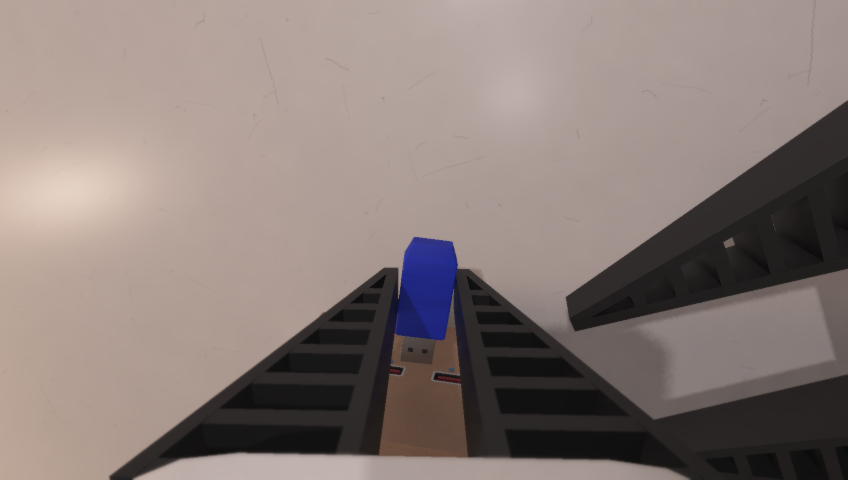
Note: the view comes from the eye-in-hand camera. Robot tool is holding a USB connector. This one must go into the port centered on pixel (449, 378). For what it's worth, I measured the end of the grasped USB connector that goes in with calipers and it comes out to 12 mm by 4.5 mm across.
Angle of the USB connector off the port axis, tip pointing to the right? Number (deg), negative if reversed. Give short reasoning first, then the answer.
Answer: Tip at [415, 359]
30 mm back along its center line: [426, 288]
If it were straight, that would be at [416, 287]
The difference has a component of 9.9 px to the right
At about 2.85 px/mm, that's 9.9 / 2.85 = 3.5 mm
Its rear end leans asin(3.5 / 30) = 7° that way, so its tip points to the left
Answer: -7

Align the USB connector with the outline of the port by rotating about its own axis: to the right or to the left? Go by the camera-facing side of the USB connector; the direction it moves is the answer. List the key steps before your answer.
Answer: Across its tip, its midline runs from [400, 357] to [431, 361]
Matched to the port, that would run from [400, 355] to [431, 363]
So it's rolled about 11° to the right
Answer: left

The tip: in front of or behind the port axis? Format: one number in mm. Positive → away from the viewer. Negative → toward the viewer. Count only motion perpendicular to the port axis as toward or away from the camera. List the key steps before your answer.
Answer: Tip at [415, 359], port at [449, 378]
Gap along the axis ≈ 11.1 mm
Pushed straight in, it lands at [415, 383]
Its miss has a component of 6.7 px toward the viewer
Scale that way ≈ 1.68 px/mm
Offset = 6.7 / 1.68 = 4.0 mm
Answer: -4.0

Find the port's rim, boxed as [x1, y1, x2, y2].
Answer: [432, 372, 466, 384]

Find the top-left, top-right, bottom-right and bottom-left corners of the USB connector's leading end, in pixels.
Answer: [400, 353], [431, 357], [431, 365], [399, 361]

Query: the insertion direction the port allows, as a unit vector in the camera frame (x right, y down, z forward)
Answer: [-0.01, 0.94, 0.33]

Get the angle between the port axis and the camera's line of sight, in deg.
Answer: 52

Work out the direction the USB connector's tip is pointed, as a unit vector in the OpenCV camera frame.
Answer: [-0.13, 0.92, 0.36]
